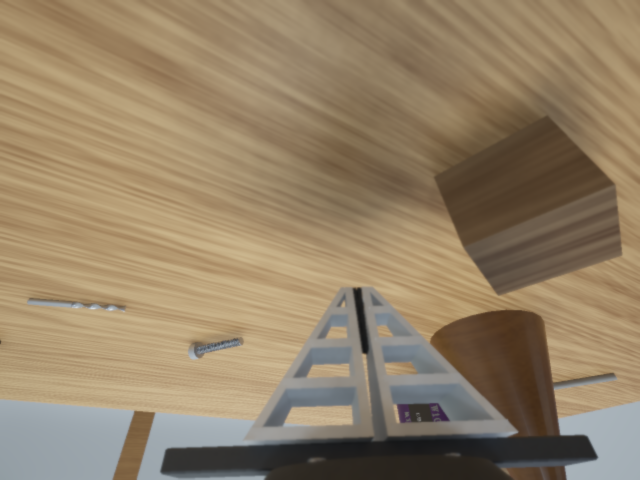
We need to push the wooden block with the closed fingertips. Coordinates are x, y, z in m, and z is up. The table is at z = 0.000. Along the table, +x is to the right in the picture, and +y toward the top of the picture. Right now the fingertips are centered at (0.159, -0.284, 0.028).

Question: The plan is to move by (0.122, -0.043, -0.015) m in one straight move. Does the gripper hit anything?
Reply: No.

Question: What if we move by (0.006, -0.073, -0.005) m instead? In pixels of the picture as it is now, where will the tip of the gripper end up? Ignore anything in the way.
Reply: (354, 347)

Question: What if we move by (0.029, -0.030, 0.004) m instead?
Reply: (412, 329)

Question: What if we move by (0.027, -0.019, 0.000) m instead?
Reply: (411, 310)
